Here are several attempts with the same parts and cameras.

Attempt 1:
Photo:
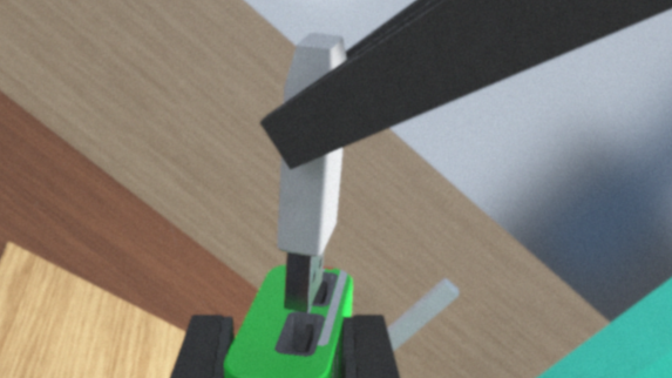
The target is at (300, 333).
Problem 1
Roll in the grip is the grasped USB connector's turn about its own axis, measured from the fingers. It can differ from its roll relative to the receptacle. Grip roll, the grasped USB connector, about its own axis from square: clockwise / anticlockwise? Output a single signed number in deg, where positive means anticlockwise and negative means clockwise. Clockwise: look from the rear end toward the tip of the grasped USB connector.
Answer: 0
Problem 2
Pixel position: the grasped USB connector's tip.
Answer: (303, 294)

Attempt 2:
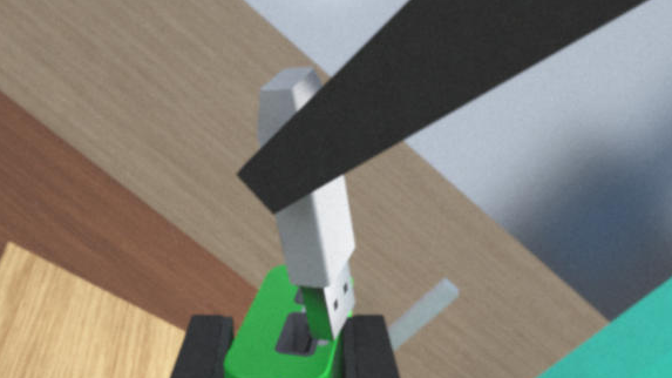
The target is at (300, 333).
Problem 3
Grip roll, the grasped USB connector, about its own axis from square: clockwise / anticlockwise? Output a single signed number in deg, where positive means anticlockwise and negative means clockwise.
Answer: 0
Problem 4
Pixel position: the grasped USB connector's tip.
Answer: (333, 321)

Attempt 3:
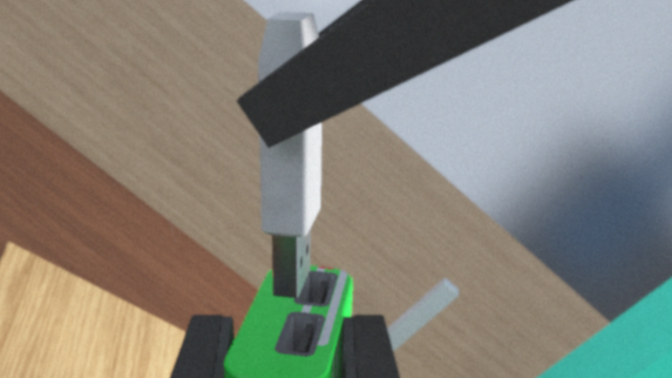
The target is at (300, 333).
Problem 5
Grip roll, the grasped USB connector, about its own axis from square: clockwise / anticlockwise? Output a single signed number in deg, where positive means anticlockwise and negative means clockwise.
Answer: 0
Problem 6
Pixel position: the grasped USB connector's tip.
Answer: (292, 282)

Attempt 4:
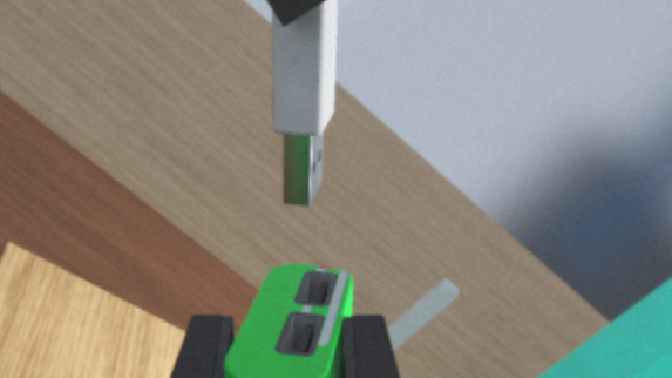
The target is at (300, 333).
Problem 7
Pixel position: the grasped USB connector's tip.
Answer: (303, 192)

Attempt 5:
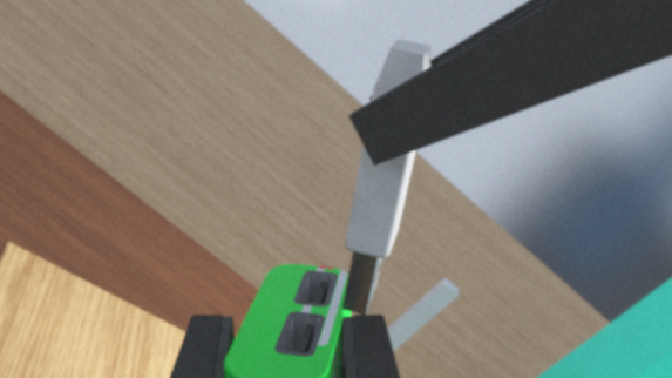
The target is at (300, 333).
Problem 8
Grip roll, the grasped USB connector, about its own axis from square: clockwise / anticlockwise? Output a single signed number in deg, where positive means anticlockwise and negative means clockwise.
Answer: 0
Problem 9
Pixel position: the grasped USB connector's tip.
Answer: (359, 297)
